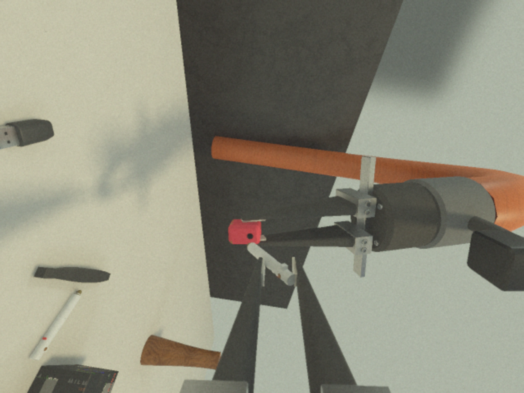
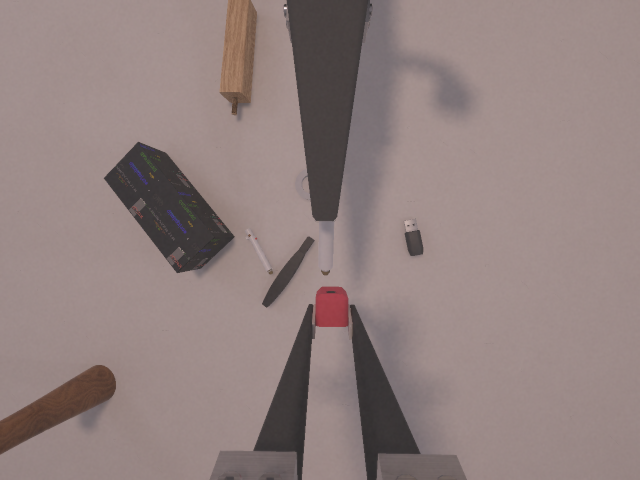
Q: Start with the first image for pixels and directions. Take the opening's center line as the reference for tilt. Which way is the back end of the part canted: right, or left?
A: It's canted right.
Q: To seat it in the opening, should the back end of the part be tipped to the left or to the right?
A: left
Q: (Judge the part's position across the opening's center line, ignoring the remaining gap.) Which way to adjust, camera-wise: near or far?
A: Near.
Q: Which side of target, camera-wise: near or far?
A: Far.
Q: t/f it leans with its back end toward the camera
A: true
